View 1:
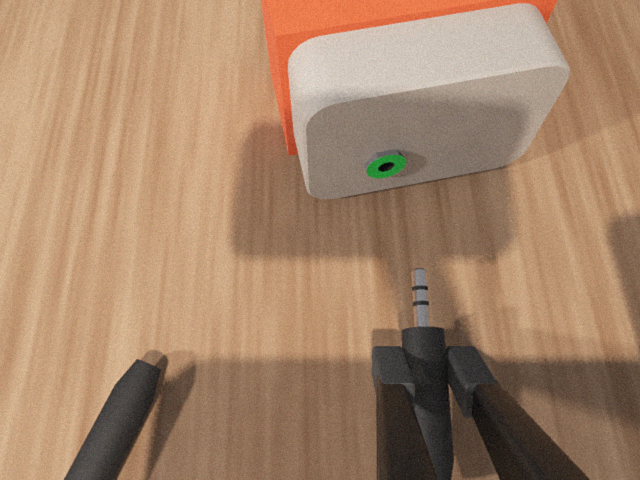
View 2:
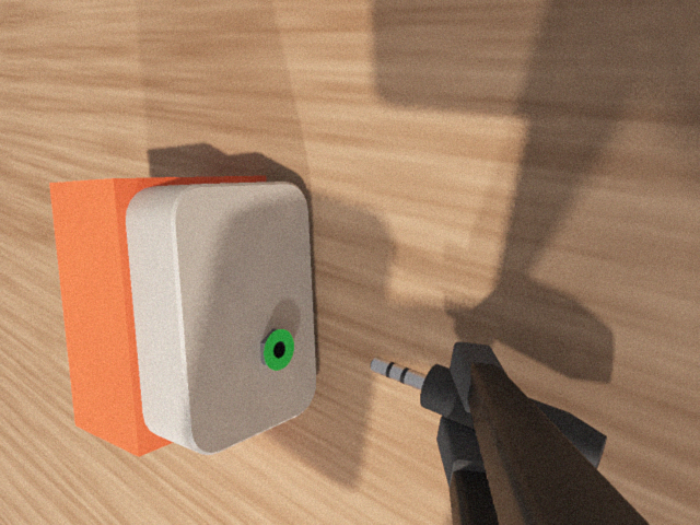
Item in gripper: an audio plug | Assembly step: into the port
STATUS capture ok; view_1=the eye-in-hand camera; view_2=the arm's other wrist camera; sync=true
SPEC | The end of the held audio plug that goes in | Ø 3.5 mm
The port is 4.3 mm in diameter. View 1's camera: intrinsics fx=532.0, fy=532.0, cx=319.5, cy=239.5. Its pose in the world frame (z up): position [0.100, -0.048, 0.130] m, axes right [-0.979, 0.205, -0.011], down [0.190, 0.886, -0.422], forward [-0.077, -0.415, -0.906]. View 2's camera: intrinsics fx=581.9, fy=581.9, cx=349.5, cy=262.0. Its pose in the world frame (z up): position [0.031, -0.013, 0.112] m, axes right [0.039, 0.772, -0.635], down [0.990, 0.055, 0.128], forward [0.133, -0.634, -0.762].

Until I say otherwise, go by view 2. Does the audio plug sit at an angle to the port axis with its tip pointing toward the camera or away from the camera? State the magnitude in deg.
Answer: 10° toward

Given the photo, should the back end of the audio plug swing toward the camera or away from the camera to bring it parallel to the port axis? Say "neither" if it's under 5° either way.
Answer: Toward

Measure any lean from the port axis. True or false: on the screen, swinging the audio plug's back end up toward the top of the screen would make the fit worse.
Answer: False

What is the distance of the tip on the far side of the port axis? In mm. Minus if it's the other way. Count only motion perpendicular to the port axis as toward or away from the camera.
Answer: 1.6

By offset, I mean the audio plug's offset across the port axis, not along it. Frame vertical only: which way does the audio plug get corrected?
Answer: Toward the bottom

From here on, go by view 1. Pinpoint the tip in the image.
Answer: (418, 269)

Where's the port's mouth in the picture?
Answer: (386, 166)

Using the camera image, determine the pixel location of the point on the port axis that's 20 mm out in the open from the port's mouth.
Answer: (408, 238)

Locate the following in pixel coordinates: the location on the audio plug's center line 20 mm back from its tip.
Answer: (424, 357)

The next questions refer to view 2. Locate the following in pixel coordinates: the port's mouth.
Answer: (279, 349)

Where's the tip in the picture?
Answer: (373, 363)

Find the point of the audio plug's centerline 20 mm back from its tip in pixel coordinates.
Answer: (457, 396)

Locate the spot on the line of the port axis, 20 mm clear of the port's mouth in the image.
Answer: (341, 363)

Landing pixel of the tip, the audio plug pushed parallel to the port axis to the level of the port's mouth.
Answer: (285, 344)

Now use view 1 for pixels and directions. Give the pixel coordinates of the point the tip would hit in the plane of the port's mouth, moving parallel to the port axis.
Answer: (388, 170)

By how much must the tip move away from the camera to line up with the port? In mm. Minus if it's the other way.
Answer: -2.2

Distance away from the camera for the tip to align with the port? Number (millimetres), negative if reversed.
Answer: -2.2

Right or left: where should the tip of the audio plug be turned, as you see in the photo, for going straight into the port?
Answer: left

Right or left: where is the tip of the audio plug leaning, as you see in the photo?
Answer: right
